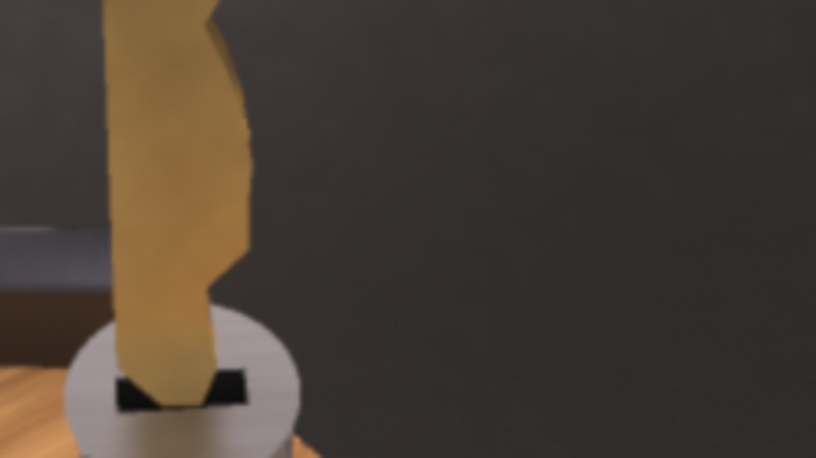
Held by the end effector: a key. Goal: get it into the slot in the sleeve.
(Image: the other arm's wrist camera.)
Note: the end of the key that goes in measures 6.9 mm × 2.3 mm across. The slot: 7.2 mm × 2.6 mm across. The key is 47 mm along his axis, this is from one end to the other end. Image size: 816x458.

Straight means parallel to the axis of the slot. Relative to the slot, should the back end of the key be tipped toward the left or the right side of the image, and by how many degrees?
Toward the left side, 3 degrees
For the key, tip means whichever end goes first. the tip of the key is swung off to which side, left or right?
left
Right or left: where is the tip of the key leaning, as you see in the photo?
left
